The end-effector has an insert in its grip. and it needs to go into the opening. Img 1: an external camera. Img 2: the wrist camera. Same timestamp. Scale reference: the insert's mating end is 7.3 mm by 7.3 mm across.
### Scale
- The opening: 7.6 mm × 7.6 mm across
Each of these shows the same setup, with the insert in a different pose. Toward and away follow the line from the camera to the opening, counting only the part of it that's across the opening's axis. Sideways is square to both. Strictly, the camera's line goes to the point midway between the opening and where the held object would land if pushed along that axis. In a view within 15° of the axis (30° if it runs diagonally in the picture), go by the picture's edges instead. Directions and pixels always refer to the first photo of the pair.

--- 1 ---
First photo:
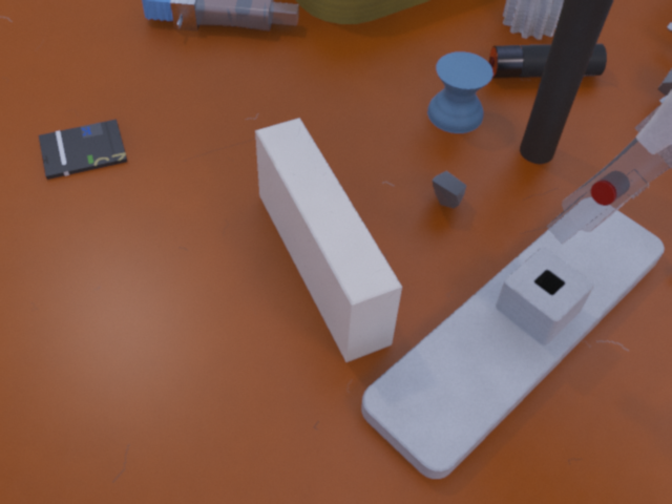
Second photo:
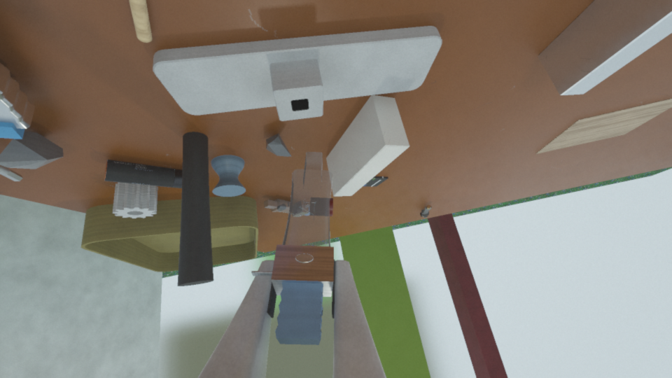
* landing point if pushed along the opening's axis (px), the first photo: (538, 281)
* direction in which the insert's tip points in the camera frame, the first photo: [-0.38, 0.49, 0.78]

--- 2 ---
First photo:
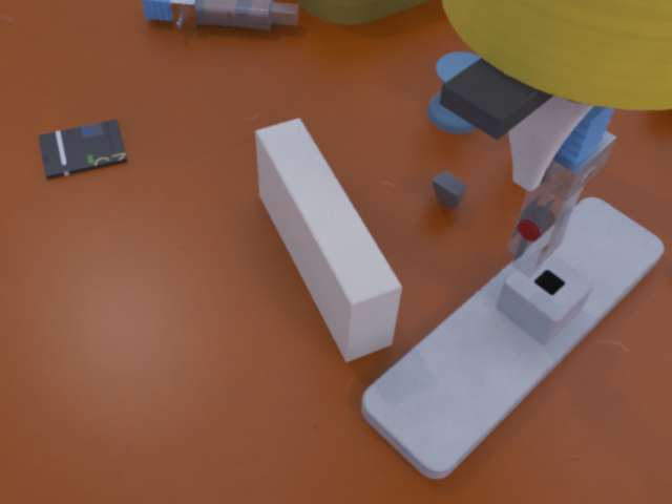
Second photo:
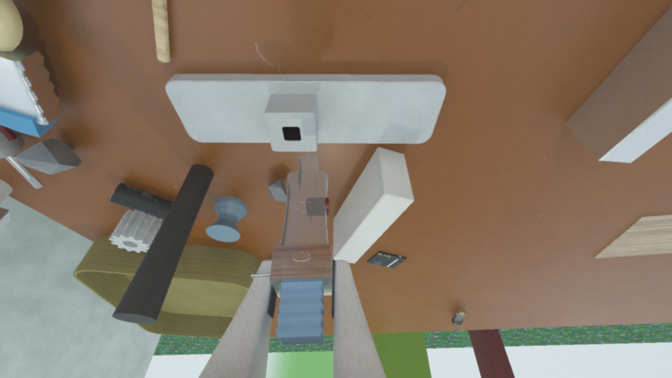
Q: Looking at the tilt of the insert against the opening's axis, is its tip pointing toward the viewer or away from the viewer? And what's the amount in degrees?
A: 2° away
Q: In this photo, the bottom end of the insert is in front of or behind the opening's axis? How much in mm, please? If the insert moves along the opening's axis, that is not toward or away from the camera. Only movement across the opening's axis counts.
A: 5.7 mm in front
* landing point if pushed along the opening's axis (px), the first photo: (519, 284)
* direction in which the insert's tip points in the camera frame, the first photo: [0.00, 0.58, 0.82]

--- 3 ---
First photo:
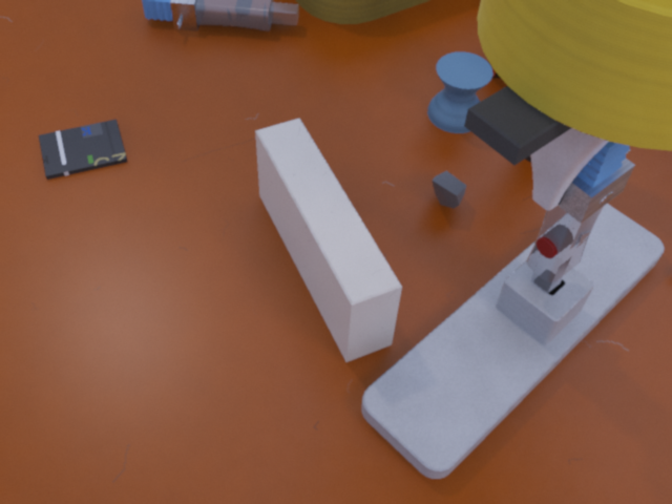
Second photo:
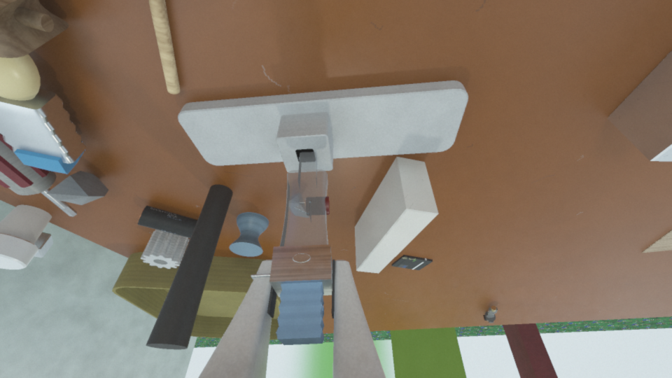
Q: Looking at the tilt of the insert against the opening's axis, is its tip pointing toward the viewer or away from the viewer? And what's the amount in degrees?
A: 2° away
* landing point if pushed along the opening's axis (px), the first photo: (545, 282)
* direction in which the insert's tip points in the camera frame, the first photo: [0.00, 0.58, 0.82]

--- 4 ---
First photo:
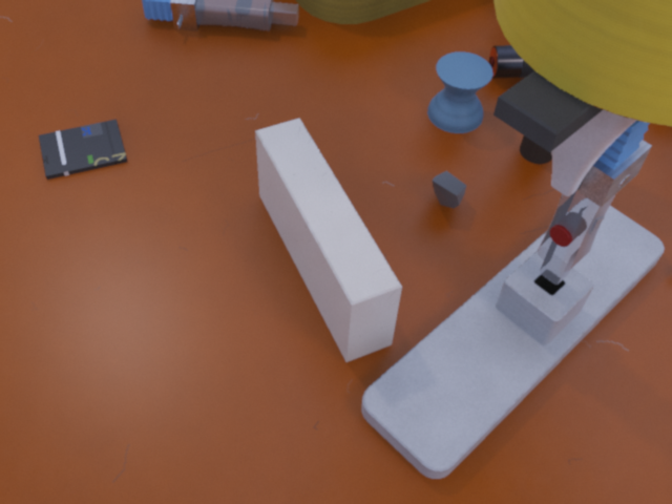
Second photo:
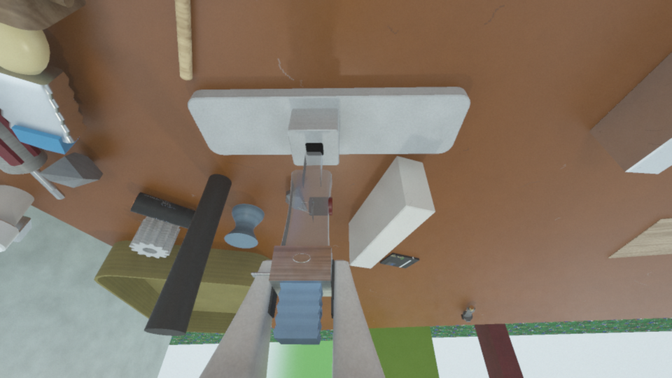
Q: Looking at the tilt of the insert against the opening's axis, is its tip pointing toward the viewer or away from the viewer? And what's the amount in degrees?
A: 0°
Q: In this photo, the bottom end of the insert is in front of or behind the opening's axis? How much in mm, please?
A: 0.0 mm
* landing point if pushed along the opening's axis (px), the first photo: (549, 282)
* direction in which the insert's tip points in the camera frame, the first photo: [-0.03, 0.60, 0.80]

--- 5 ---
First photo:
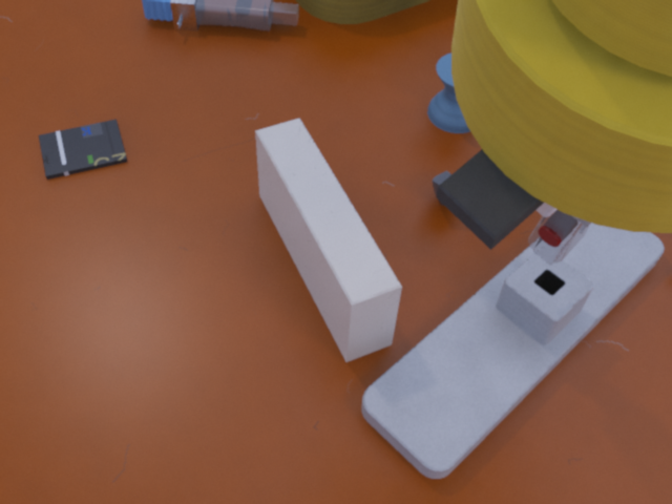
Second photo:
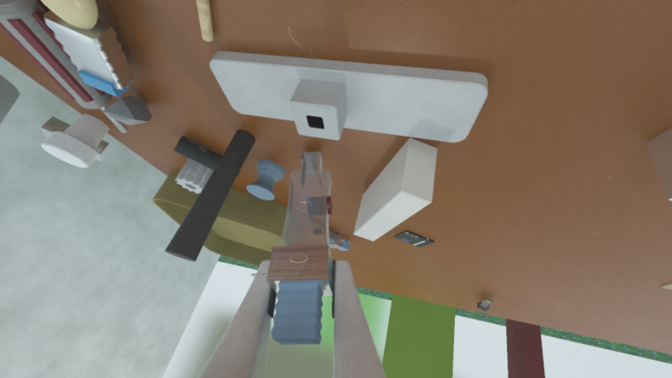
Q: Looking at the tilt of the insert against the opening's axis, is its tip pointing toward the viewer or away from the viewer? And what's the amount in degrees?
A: 17° away
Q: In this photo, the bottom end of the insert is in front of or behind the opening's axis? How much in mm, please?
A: 2.8 mm in front
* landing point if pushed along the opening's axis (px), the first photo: (534, 283)
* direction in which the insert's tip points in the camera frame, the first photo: [0.05, 0.36, 0.93]
